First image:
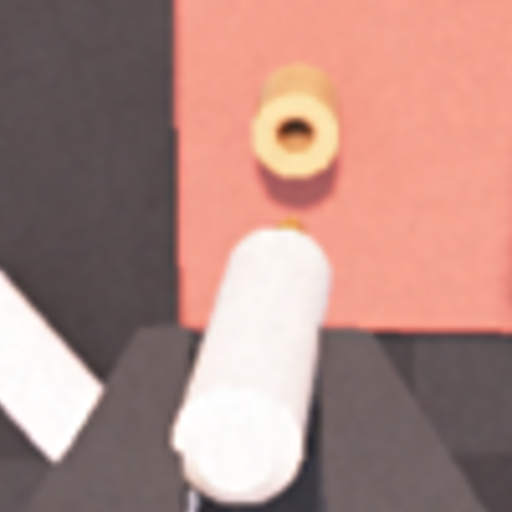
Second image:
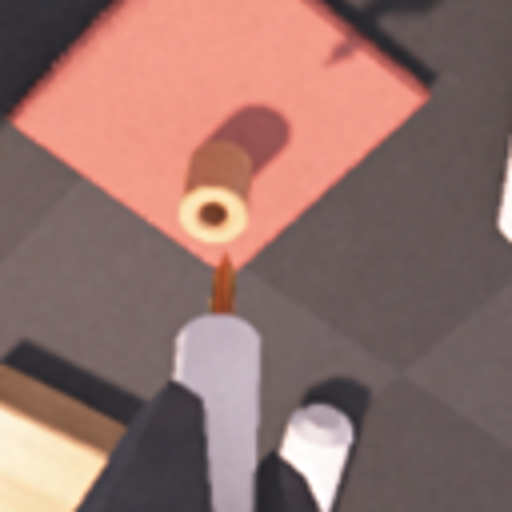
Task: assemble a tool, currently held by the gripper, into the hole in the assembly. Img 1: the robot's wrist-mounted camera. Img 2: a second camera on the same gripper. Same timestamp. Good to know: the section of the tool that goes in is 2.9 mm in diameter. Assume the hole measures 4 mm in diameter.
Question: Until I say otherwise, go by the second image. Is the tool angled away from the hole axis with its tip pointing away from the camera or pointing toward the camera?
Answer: Toward
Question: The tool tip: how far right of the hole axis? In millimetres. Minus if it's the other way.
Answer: 2.2
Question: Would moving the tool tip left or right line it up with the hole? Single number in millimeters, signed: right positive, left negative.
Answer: -2.2
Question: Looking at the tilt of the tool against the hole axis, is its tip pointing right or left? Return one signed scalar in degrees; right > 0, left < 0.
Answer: -1
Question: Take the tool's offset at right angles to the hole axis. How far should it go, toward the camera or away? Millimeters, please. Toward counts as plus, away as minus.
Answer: -3.5 mm
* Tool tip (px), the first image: x=293, y=218
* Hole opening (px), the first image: x=295, y=137
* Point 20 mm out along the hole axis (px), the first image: x=289, y=205
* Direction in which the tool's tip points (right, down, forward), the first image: [0.08, -0.31, 0.95]
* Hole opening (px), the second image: x=213, y=216
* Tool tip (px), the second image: x=226, y=253
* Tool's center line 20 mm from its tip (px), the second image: x=218, y=364
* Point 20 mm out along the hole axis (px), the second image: x=201, y=309
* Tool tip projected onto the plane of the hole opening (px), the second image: x=232, y=196
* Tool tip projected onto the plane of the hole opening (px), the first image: x=297, y=174
